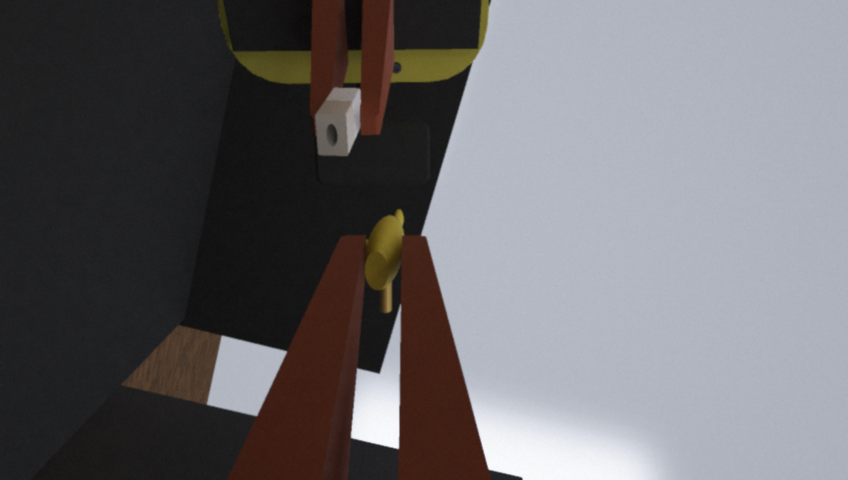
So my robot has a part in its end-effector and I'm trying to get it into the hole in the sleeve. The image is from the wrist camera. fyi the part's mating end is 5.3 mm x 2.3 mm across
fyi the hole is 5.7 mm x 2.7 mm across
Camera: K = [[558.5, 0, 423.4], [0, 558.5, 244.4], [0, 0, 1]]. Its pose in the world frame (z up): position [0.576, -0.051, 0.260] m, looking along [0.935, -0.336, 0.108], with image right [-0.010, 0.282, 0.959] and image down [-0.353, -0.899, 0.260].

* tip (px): (399, 218)
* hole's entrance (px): (331, 135)
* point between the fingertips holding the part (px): (384, 245)
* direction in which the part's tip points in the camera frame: [0.11, -0.39, 0.91]
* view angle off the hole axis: 23°
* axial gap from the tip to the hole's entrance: 5 mm
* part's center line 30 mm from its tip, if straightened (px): (387, 285)
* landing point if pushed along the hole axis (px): (400, 209)

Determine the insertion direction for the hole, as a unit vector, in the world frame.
[0.98, 0.18, 0.01]

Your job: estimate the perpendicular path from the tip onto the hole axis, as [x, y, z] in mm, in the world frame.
[-2.5, 14.5, -21.5]

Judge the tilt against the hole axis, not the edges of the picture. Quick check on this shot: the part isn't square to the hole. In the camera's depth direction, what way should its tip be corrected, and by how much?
Toward the camera, 6°

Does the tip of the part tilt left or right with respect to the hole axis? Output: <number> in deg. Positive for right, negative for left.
6

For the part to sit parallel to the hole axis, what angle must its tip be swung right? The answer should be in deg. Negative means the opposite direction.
-6

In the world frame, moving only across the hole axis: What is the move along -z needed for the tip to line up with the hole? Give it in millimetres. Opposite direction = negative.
21

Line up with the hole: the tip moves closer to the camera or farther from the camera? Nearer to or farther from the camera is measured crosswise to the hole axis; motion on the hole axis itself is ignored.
closer

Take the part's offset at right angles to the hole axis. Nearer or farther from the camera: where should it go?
nearer
